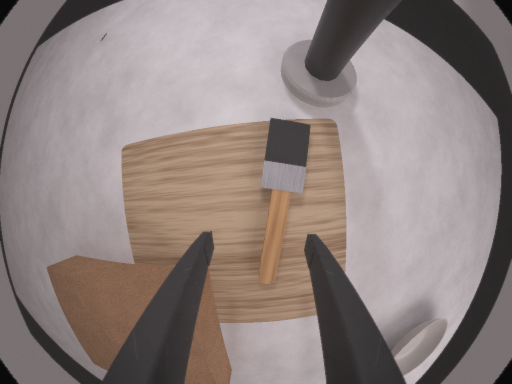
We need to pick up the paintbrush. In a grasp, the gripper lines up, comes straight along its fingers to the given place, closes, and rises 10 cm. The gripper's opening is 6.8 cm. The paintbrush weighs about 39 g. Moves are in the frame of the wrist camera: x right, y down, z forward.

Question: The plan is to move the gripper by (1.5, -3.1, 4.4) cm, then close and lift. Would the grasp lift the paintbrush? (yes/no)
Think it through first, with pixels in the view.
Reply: Open fingertips: (238, 196) and (309, 198)
Their height above the table: 1.8 cm
Way in: clear.
Between the pads: nothing. They close 0.2 cm short of it.
Answer: no
